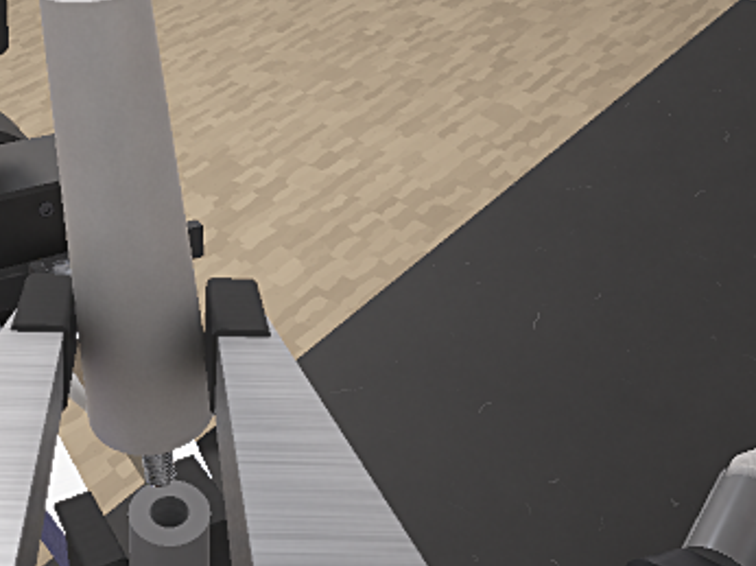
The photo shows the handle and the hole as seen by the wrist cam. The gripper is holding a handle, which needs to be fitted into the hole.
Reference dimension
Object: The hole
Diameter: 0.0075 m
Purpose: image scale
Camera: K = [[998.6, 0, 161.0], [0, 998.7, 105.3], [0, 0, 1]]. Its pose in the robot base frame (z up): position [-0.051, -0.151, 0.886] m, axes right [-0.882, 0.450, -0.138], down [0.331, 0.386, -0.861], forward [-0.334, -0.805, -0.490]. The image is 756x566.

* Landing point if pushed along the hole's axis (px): x=161, y=512

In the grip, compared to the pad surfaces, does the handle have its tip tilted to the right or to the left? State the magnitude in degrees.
Right, 7°
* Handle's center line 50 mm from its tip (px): x=130, y=255

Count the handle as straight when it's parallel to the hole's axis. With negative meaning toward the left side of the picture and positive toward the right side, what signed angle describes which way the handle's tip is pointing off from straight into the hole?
+5°

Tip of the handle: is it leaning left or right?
Right.

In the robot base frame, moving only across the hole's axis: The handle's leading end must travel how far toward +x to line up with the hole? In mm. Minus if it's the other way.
-1.5
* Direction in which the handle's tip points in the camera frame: [0.10, 0.89, 0.45]

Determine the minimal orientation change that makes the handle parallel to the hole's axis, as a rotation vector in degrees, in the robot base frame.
[-2, -5, 0]
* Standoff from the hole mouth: 9.7 mm
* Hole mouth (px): x=169, y=511
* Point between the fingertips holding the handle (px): x=141, y=313

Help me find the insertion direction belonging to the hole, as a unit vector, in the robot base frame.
[0.14, -0.01, -0.99]

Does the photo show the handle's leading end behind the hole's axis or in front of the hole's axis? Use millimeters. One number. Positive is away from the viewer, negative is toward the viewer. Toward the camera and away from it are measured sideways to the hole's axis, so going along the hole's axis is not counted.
-0.2
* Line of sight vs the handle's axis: 43°
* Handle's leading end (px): x=160, y=475
